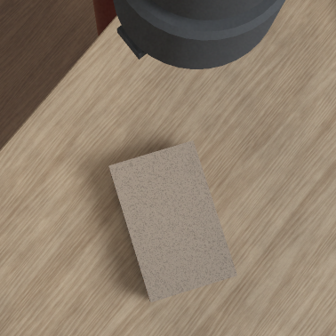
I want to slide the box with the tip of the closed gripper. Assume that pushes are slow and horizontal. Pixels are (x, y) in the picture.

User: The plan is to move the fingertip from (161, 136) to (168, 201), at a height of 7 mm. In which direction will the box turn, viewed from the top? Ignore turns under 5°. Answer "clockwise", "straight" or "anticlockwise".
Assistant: straight
